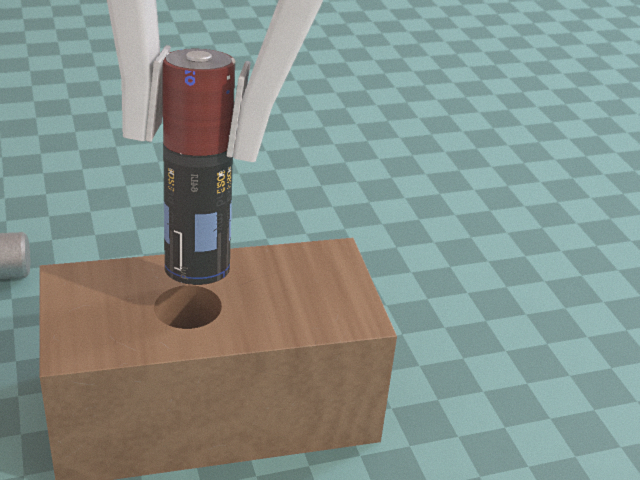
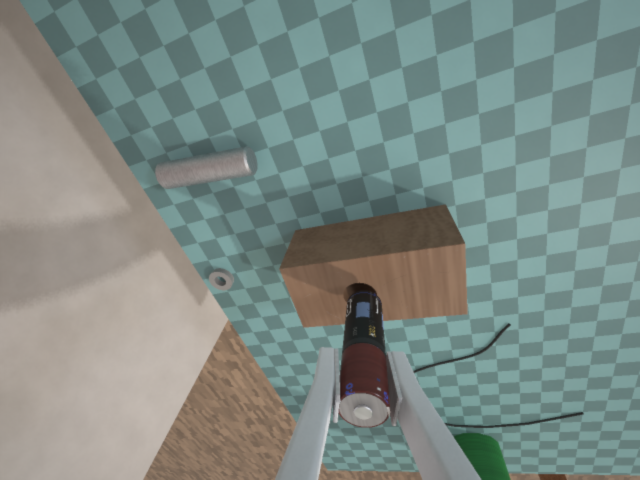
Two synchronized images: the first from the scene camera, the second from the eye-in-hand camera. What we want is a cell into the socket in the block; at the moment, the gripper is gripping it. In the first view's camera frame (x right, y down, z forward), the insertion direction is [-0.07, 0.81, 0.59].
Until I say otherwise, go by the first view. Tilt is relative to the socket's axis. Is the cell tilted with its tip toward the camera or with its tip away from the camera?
It's tilted 8° with its tip toward the camera.
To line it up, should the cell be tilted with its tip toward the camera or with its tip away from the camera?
Tilt it 8° with its tip away from the camera.
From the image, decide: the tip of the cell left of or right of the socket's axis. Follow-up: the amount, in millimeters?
3.2 mm right
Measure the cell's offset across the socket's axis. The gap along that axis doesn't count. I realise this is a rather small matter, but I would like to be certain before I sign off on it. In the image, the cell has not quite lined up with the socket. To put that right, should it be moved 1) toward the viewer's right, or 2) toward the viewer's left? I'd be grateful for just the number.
2
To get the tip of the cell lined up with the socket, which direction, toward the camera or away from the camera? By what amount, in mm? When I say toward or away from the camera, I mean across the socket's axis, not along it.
4.0 mm toward
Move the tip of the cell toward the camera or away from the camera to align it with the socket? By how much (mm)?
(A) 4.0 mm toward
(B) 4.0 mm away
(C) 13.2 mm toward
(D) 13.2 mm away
A
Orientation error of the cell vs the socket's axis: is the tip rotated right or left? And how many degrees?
1° left
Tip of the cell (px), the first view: (197, 269)
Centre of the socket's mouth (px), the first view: (188, 306)
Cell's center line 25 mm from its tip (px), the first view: (197, 199)
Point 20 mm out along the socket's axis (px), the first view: (186, 257)
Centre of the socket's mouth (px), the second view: (360, 295)
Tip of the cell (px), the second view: (364, 304)
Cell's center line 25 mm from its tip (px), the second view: (363, 332)
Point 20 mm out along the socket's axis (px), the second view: (359, 318)
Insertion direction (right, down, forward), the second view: [0.14, -0.52, 0.84]
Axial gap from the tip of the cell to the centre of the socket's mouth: 12.3 mm
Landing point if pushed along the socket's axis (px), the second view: (364, 291)
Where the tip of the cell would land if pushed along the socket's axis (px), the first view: (197, 298)
